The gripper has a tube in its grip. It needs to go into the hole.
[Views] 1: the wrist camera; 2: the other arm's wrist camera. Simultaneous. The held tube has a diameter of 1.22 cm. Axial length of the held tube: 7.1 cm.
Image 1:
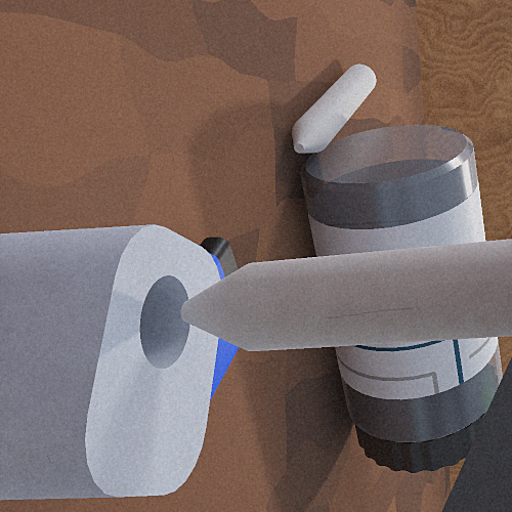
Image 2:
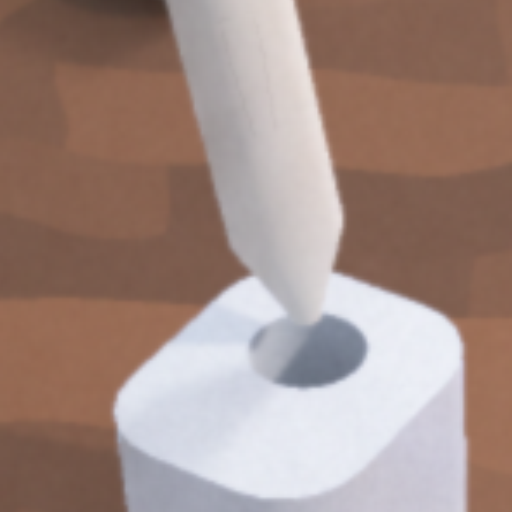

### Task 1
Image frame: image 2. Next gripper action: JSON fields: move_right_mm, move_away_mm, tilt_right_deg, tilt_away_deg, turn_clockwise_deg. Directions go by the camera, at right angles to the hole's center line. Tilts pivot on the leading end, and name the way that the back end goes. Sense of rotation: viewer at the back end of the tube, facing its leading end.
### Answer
{"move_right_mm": -0.2, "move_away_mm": -1.3, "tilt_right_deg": 8, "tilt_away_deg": -5, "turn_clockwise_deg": 0}
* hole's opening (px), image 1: [166, 321]
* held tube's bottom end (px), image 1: [188, 311]
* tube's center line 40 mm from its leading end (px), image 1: [444, 291]
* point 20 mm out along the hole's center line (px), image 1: [299, 315]
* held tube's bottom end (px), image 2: [307, 317]
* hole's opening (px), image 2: [307, 349]
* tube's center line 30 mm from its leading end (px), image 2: [246, 69]
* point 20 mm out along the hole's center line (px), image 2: [296, 196]
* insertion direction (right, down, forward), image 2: [0.04, 0.68, 0.73]
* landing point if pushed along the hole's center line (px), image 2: [309, 342]
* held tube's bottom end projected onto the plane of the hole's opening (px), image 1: [165, 312]

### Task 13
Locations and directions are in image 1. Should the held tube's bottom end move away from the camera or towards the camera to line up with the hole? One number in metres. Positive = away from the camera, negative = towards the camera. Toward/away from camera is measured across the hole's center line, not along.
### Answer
0.000
